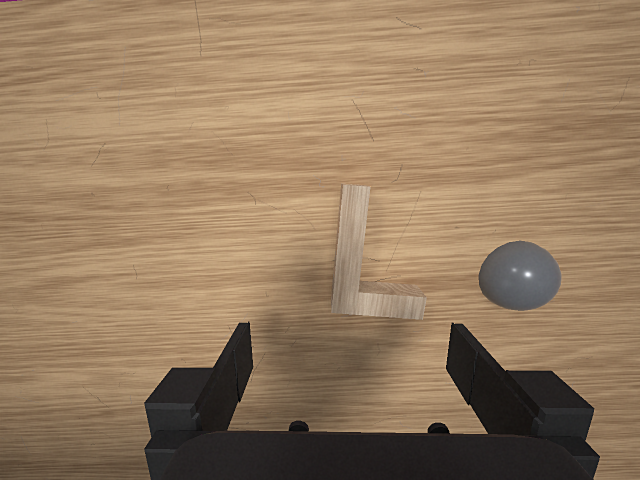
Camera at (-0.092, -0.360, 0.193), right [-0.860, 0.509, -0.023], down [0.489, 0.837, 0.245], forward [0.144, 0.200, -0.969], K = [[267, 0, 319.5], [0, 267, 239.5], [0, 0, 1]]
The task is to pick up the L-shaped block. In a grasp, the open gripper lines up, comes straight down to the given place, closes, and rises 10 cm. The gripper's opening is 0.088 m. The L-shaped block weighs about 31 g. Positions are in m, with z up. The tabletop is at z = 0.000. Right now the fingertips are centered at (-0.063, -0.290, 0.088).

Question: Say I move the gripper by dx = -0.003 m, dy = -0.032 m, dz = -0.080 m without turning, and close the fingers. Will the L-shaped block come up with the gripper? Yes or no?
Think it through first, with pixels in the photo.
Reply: Open fingertips: (260, 238) and (384, 238)
Their height above the table: 0.008 m
Way in: clear.
The fingers overlap it by 0.014 m from their tips.
Width at the pads: 0.022 m
Once gripped, the pads press on it head-on.
Weight: about 31 g
Center of mass: (362, 267), 0.022 m horizontally from the middle of where it's gripped
The pads can hold that.
Answer: Yes

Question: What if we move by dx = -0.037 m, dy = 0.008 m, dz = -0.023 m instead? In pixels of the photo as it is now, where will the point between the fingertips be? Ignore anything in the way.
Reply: (414, 297)

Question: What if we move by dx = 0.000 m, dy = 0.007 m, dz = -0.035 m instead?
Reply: (350, 316)
